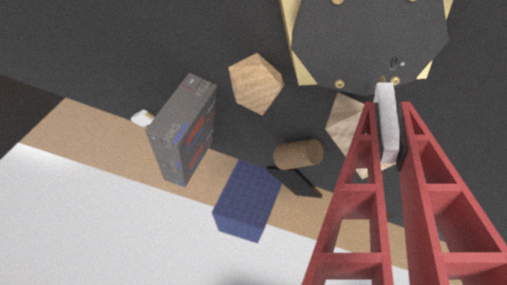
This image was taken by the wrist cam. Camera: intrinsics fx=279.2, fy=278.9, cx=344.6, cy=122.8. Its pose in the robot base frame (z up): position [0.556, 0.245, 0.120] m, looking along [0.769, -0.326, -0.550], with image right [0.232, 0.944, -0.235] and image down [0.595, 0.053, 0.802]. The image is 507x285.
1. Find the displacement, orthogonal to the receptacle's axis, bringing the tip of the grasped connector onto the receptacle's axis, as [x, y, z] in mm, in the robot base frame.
[1.6, 6.7, -2.2]
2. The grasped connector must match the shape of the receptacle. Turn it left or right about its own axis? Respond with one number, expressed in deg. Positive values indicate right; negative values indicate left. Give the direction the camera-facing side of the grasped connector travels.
0
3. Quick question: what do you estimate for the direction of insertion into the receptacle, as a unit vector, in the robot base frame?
[-0.07, -0.30, -0.95]
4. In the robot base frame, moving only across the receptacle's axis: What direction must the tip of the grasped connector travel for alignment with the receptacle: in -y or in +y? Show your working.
Move right ≈ 7.0 mm, along [-0.05, 0.95, -0.30]
Move away from the camera ≈ 2.0 mm, along [1.00, 0.02, -0.08]
y: 7.0 × 0.95 + 2.0 × 0.02 = 6.7 mm
Answer: +y
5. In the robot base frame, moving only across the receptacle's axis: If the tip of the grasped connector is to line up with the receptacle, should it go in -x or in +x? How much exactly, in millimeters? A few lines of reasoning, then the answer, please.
Move right ≈ 7.0 mm, along [-0.05, 0.95, -0.30]
Move away from the camera ≈ 2.0 mm, along [1.00, 0.02, -0.08]
x: 7.0 × -0.05 + 2.0 × 1.0 = 1.6 mm
Answer: 1.6 mm +x
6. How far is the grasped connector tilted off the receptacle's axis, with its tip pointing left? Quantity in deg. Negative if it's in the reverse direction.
-4
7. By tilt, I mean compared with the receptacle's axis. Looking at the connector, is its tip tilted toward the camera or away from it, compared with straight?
away
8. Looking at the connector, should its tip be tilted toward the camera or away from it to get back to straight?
toward
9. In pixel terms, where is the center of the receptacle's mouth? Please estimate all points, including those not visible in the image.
(393, 64)
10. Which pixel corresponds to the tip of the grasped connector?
(381, 81)
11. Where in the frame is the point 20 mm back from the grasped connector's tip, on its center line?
(385, 117)
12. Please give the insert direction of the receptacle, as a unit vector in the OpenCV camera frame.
[-0.08, -0.82, 0.56]
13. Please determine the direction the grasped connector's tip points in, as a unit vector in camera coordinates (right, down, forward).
[0.00, -0.81, 0.58]
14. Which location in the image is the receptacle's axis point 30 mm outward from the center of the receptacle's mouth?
(406, 115)
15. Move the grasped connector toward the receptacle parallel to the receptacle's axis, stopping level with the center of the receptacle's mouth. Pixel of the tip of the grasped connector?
(378, 65)
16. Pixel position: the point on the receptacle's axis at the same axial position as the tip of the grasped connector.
(397, 80)
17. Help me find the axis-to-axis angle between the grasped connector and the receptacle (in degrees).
4
